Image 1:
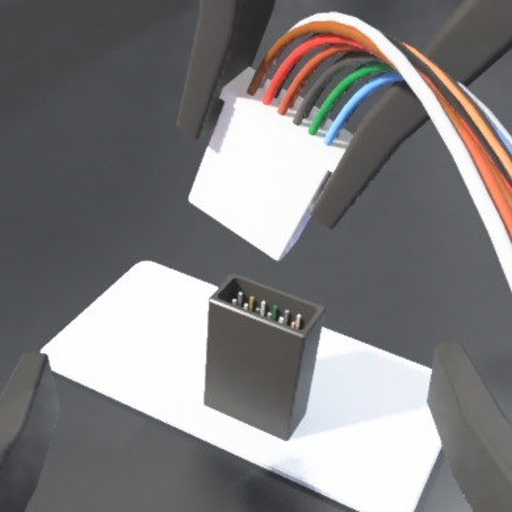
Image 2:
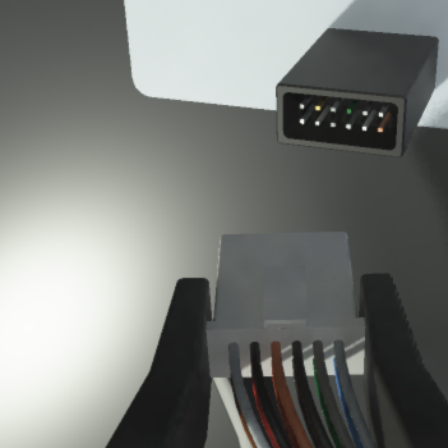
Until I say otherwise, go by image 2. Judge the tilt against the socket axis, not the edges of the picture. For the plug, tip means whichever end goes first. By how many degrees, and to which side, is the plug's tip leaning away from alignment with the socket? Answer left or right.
18 degrees, left
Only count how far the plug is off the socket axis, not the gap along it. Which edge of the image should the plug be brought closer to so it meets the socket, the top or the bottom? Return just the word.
top
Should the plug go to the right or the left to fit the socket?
It should go to the right.
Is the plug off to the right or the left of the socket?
It's off to the left.
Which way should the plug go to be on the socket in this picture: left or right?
right
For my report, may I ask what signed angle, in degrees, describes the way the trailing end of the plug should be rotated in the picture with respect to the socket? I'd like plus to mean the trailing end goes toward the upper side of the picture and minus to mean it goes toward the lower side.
+3°
